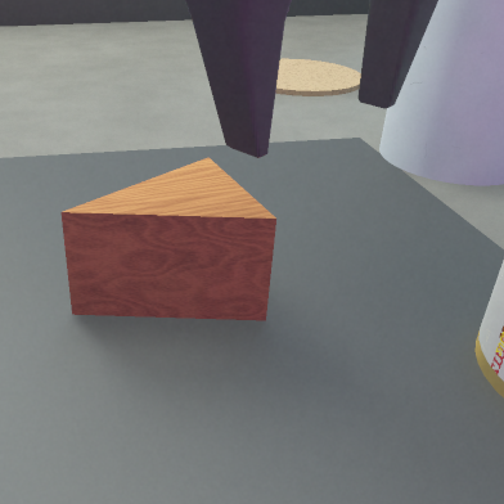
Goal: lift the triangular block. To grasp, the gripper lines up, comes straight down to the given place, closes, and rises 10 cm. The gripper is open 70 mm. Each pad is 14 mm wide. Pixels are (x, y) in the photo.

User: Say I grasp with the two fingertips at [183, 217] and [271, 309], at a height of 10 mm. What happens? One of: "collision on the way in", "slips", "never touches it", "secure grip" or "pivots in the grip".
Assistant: secure grip
